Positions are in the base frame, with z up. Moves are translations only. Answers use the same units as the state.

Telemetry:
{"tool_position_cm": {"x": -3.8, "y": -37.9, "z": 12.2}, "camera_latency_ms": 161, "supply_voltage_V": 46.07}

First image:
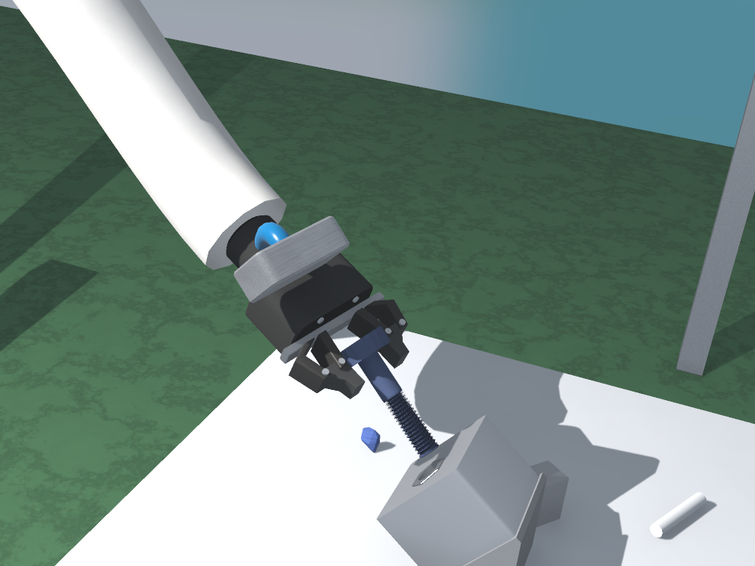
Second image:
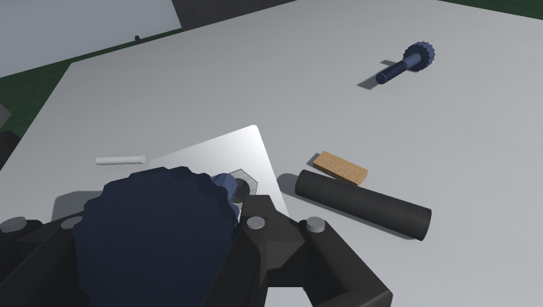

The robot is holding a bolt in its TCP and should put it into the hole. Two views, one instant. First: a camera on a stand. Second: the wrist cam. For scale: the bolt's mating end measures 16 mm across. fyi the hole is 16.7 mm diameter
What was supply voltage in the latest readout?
46.07 V
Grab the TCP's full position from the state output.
{"x": -3.8, "y": -37.9, "z": 12.2}
